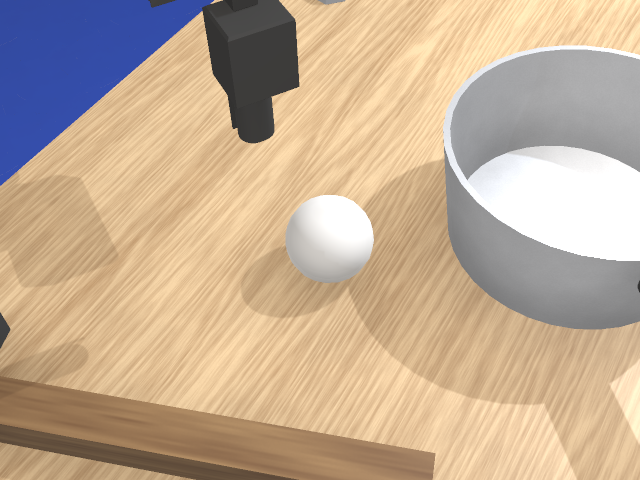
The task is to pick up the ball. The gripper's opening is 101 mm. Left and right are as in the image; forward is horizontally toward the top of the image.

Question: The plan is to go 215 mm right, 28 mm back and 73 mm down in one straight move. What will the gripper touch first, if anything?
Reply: The pan
